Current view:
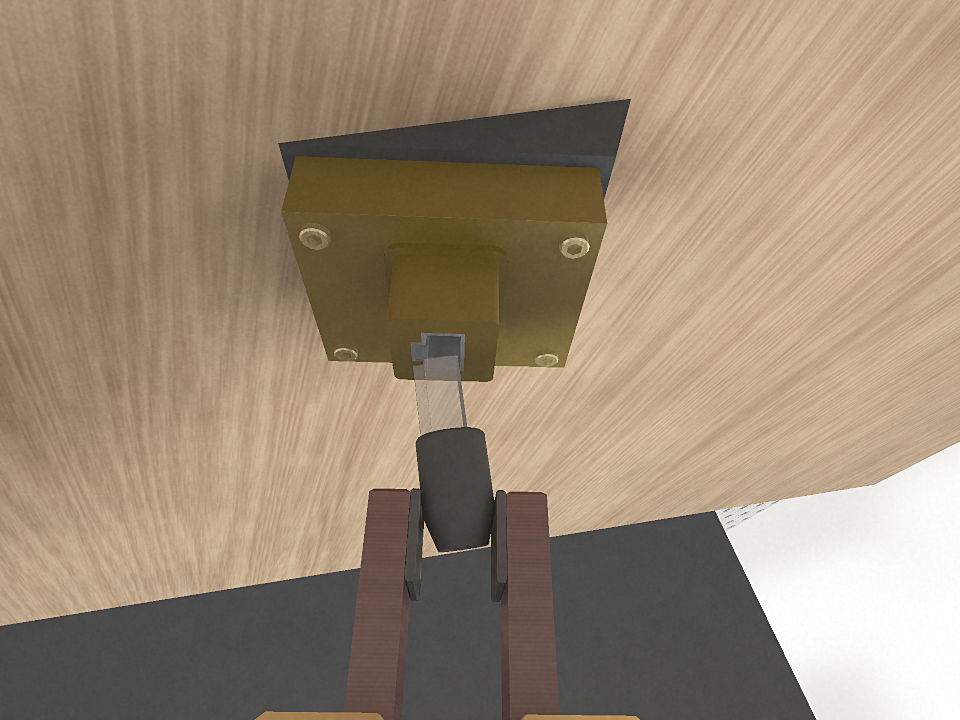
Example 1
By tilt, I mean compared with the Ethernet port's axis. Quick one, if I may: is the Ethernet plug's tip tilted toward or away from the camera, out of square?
Toward
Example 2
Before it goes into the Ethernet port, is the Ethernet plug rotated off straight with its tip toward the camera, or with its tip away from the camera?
It's rotated with its tip toward the camera.
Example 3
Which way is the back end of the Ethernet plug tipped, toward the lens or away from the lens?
Away from the lens
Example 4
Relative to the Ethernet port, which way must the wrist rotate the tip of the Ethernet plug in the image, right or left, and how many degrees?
Right, 9.4 degrees
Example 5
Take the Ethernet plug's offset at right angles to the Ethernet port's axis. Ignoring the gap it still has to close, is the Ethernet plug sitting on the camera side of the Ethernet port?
No
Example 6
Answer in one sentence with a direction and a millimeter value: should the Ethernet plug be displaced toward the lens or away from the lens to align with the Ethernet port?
It should be displaced 1.5 mm toward the lens.
